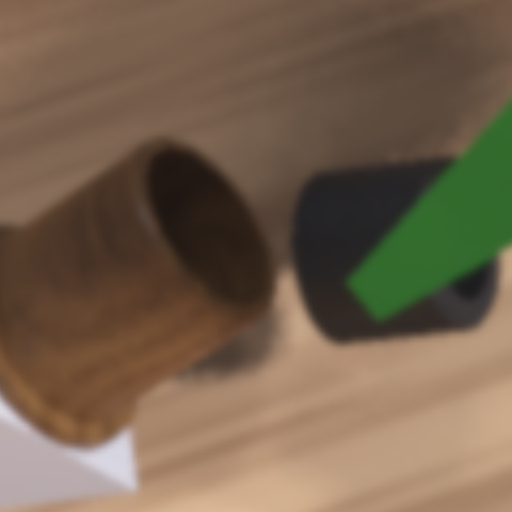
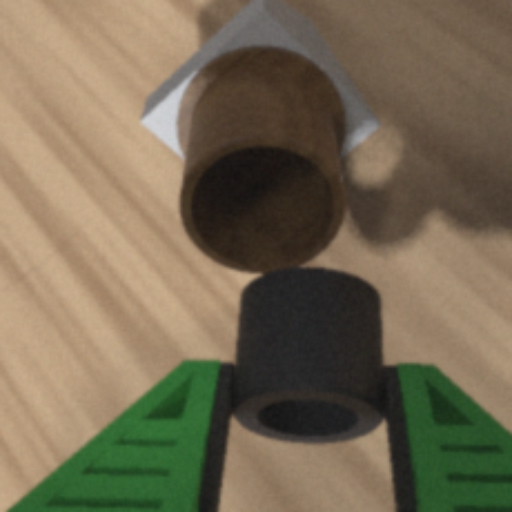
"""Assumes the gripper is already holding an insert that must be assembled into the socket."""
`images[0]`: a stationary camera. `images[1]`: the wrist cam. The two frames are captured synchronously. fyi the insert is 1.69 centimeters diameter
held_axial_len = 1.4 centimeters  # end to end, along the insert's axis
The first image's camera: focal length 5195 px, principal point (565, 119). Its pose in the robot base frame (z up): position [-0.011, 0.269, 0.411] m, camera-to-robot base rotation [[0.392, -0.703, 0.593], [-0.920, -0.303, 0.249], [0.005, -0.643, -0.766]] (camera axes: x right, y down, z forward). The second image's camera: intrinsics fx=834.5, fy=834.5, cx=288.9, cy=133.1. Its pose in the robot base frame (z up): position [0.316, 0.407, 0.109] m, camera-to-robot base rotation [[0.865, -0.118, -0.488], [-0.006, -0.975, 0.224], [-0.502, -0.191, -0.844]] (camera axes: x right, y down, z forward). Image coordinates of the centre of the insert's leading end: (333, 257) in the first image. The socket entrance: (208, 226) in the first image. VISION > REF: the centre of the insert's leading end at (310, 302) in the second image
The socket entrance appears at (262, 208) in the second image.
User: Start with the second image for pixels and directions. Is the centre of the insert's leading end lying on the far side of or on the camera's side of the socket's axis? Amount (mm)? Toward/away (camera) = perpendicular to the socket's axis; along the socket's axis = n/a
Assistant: Far side, 10 mm
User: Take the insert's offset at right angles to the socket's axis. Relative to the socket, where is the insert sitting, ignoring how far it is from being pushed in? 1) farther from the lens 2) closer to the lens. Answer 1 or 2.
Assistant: 1
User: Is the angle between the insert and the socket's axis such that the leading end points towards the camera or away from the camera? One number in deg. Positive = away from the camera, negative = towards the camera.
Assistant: -23
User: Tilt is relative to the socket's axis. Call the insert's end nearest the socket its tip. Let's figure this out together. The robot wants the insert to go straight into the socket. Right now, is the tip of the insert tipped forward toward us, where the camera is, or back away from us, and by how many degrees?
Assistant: Forward toward us, 23 degrees.
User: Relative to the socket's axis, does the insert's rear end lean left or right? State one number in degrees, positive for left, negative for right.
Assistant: 5
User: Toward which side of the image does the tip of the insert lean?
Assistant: Right
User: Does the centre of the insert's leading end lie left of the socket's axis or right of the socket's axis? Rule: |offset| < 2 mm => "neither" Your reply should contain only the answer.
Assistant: Right
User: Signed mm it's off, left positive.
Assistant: -5 mm
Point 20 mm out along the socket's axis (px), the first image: (365, 122)
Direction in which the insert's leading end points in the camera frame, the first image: [-0.90, 0.12, 0.42]
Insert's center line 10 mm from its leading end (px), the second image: (308, 382)
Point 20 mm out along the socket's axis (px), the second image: (264, 318)
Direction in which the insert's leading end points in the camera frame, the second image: [0.04, -0.78, 0.63]
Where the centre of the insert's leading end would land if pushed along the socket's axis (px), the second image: (307, 270)
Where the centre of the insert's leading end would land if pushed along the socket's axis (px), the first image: (284, 289)
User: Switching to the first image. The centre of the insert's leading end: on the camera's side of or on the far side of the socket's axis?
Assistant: Far side
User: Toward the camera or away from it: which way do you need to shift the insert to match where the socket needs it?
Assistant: Toward
